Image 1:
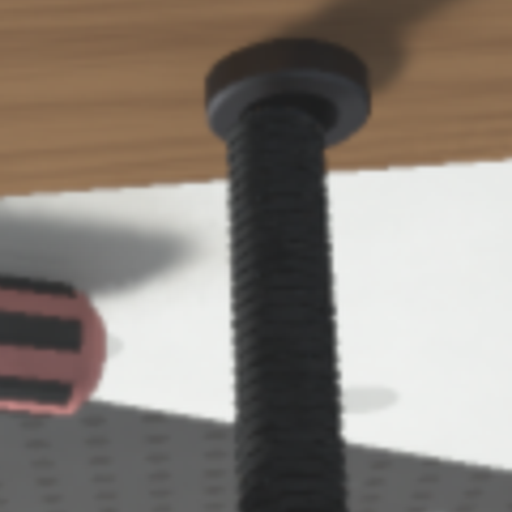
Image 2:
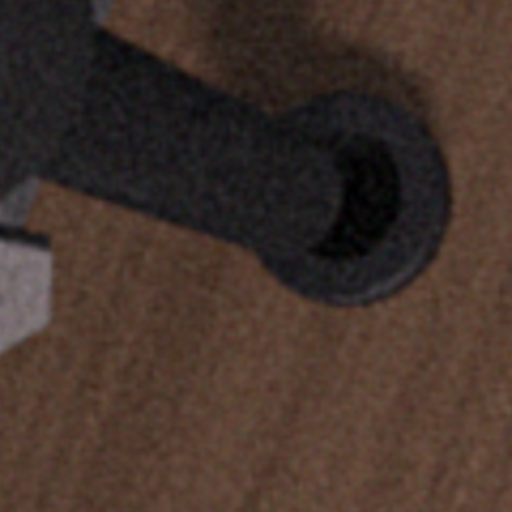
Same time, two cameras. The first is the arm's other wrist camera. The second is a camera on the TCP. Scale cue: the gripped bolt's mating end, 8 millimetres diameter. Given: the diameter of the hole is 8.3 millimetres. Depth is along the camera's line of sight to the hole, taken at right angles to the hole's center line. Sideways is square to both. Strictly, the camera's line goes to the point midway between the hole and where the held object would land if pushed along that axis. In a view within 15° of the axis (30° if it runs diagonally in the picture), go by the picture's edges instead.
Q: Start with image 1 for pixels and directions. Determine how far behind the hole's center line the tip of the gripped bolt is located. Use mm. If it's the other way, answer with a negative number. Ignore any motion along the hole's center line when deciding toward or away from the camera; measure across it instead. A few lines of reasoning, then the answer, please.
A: Image 1: tip at [275, 135], hole at [289, 118]
Image 2: tip at [284, 193], hole at [340, 195]
Let g be the gap along the axis, d the offset away from image 1's camera, and s the offset to the right in image 1
s ≈ -1.2 mm
In image 1 it looks 1.2 mm out along the axis: 0.87 g + 0.5 d = 1.2
In image 2 it looks 3.1 mm out along the axis: 0.26 g - 0.95 d + 0.16 s = 3.1
Solving: g = 2.9 mm, d = -2.7 mm
Answer: -2.7
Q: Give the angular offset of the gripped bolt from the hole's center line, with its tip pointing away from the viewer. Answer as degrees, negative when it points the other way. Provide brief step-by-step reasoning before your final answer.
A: Tip at [275, 135]
30 mm back along its center line: [291, 476]
If it were straight, that would be at [302, 497]
The difference has a component of 17.3 px toward the viewer
At about 4.29 px/mm, that's 17.3 / 4.29 = 4.0 mm
Its back end leans asin(4.0 / 30) = 8° that way, so its tip points away from the viewer
Answer: +8
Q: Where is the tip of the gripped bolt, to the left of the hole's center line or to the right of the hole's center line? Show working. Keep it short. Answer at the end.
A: Tip at [275, 135], hole at [289, 118]
Gap along the axis ≈ 2.9 mm
Pushed straight in, it lands at [272, 102]
Its miss has a component of 15.4 px to the left
Scale that way ≈ 12.43 px/mm
Offset = 15.4 / 12.43 = 1.2 mm
Answer: Left
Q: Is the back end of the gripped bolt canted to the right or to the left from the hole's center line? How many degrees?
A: 1° left
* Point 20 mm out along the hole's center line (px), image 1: [307, 345]
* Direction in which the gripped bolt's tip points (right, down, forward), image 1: [-0.05, -0.86, 0.50]
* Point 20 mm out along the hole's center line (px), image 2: [259, 146]
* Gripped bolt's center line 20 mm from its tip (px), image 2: [147, 135]
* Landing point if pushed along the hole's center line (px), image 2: [295, 199]
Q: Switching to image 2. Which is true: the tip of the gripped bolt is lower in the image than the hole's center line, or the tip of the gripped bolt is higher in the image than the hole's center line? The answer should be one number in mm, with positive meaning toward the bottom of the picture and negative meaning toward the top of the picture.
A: +1.6
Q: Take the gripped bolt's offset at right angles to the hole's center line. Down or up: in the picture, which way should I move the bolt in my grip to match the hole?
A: up
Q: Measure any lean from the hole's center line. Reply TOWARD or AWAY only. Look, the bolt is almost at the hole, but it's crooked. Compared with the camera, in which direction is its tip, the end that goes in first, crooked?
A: TOWARD
